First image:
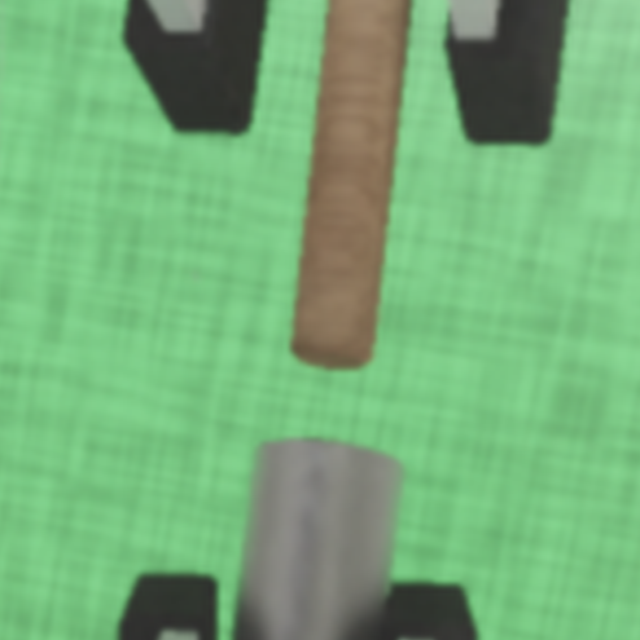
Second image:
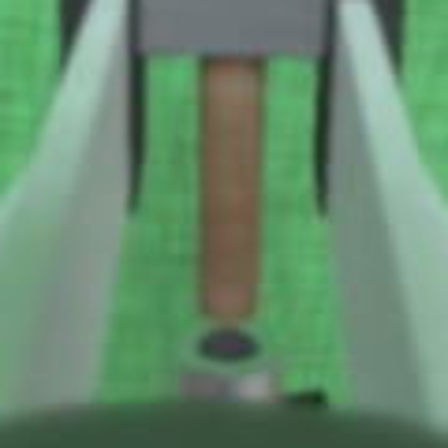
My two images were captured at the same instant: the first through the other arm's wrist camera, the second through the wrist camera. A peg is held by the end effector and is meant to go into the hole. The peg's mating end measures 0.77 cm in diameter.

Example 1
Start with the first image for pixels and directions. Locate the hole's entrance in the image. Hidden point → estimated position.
(330, 455)
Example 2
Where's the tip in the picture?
(330, 362)
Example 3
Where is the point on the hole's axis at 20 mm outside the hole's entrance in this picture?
(357, 237)
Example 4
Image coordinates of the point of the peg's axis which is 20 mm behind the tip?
(355, 135)
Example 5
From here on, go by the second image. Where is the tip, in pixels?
(228, 311)
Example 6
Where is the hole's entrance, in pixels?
(228, 344)
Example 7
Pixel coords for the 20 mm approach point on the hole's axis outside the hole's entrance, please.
(232, 205)
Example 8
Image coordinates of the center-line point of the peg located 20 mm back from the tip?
(230, 166)
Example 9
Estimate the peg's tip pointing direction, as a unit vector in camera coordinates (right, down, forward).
[-0.02, 0.88, 0.48]
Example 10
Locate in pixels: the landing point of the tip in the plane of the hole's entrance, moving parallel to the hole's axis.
(226, 362)
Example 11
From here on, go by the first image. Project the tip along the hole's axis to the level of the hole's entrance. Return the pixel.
(320, 444)
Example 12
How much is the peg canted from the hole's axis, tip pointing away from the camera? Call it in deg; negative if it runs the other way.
1
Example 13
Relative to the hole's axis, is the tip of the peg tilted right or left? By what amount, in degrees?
1° right
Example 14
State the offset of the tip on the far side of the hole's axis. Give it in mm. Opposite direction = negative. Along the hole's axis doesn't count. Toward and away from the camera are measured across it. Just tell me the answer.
-4.0
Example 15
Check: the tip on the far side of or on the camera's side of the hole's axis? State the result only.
Camera's side
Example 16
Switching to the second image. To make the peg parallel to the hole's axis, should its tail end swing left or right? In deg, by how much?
1° right
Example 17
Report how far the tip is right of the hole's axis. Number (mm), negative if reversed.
-0.1
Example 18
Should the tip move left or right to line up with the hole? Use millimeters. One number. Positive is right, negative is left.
0.1
